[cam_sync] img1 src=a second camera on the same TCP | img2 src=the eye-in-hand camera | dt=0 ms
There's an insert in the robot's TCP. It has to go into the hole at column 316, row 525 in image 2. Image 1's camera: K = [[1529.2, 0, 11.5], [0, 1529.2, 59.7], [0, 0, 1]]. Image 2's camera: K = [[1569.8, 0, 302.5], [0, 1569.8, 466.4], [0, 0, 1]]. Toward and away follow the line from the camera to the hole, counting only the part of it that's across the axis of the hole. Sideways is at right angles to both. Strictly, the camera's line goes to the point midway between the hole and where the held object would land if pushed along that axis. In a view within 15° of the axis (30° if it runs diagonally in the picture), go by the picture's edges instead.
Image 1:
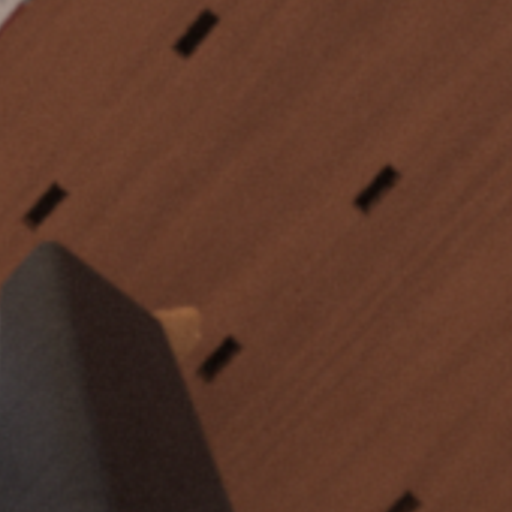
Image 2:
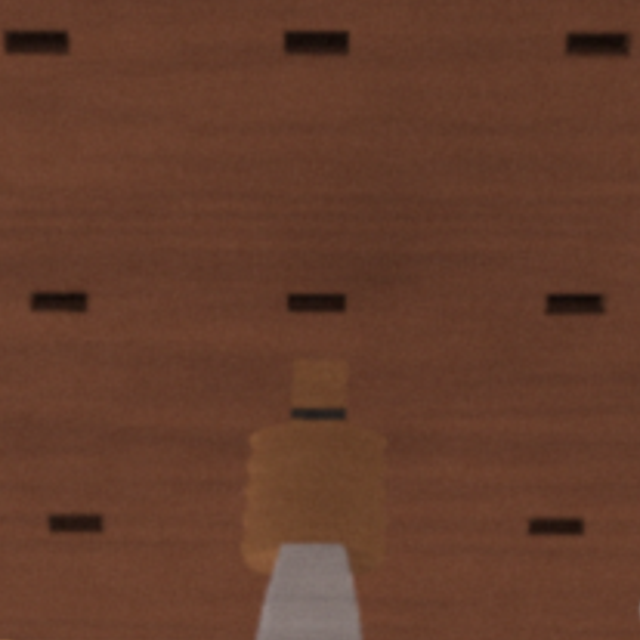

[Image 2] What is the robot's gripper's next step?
Tilt the insert's rear end 18° towards the camera, pivoting on its tip. Move the insert 18 mm away from the camera. Then push it straight in.
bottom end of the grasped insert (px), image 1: (183, 349)
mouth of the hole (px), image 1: (44, 207)
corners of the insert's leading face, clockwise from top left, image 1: (194, 327), (203, 336), (171, 371), (162, 362)
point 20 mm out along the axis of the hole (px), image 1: (8, 255)
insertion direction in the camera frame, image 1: [0.17, -0.11, 0.98]
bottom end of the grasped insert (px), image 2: (320, 364)
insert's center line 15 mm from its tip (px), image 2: (315, 495)
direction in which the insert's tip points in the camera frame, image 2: [0.03, -0.72, 0.69]
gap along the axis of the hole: 4 mm
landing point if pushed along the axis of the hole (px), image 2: (321, 344)
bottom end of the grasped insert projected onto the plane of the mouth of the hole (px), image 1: (185, 336)
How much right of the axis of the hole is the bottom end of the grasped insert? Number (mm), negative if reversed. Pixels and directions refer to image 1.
17
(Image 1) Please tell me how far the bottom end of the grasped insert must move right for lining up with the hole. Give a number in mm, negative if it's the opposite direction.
-17
